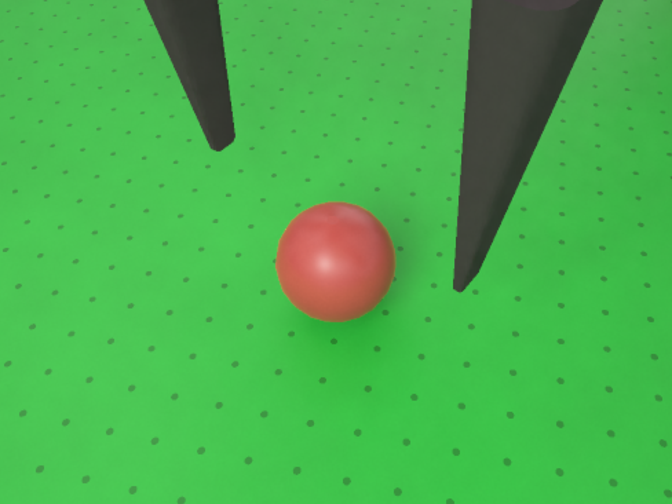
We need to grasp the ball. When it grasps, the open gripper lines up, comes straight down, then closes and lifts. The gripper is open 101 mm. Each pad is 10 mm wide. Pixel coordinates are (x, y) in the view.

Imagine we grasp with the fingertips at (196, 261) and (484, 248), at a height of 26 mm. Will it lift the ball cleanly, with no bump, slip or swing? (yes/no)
yes
